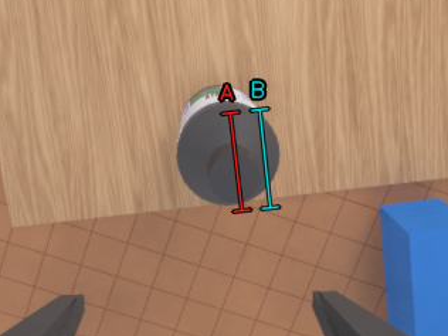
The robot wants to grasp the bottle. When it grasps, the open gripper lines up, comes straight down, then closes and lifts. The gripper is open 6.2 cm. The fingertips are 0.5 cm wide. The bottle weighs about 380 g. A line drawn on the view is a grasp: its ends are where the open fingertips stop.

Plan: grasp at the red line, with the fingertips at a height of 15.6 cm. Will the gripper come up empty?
No.
